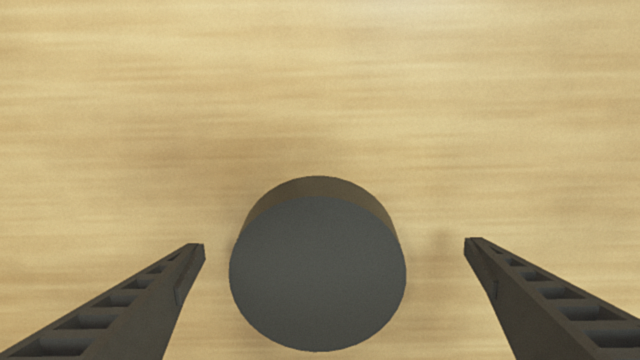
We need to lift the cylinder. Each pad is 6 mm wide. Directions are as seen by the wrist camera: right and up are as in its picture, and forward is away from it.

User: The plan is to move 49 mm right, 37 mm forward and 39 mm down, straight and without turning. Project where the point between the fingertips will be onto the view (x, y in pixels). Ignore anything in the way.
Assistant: (455, 334)

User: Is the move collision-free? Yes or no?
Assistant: No

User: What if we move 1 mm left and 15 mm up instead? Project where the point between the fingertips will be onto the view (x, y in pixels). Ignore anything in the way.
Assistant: (331, 199)
